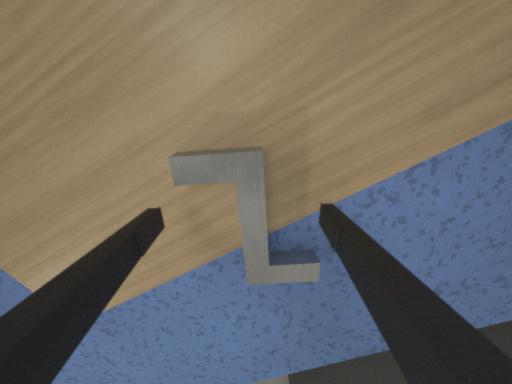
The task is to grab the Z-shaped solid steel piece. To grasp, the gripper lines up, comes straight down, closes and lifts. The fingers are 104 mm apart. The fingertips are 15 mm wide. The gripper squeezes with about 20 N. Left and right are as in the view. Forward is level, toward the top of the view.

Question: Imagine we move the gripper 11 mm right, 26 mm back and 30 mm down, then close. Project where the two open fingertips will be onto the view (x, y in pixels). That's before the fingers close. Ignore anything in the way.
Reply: (195, 226) and (318, 223)

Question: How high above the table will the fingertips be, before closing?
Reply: 9 mm

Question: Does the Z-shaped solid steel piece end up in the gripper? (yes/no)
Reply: yes
